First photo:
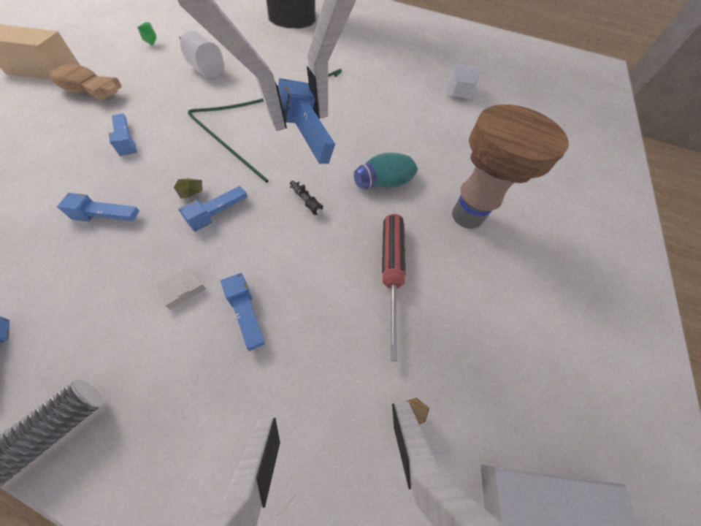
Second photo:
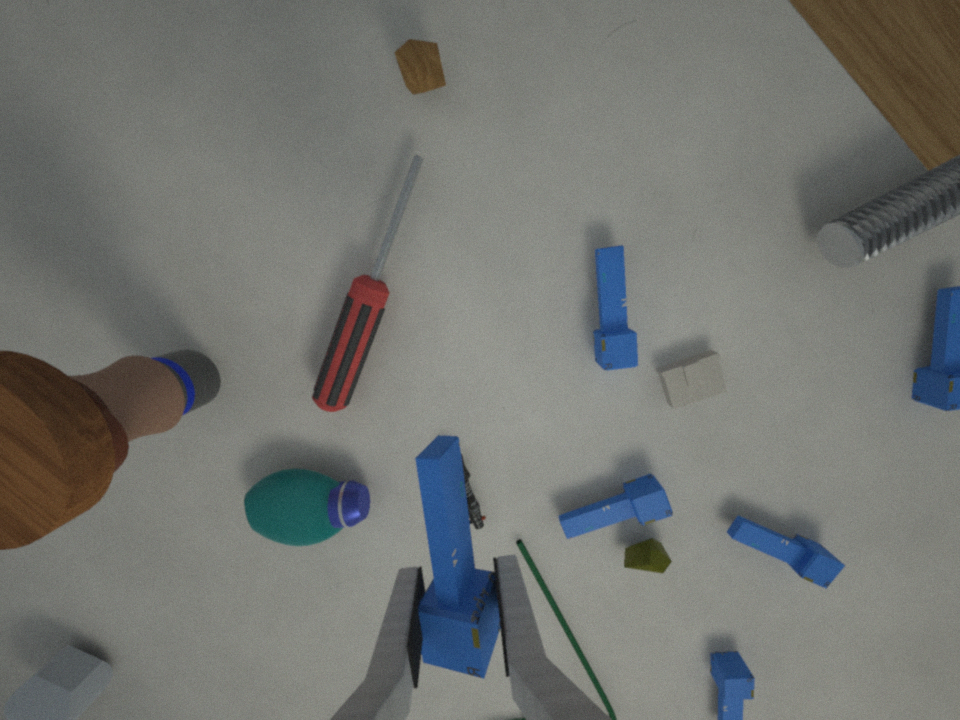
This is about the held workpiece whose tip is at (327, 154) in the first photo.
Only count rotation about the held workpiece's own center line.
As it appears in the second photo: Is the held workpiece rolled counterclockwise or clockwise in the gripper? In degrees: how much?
Clockwise, 21 degrees
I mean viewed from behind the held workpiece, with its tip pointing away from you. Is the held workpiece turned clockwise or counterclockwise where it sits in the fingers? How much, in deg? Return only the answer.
Counterclockwise, 21 degrees
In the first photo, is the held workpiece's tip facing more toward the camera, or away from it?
Toward
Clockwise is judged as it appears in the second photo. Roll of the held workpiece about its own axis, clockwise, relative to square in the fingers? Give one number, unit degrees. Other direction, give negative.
21
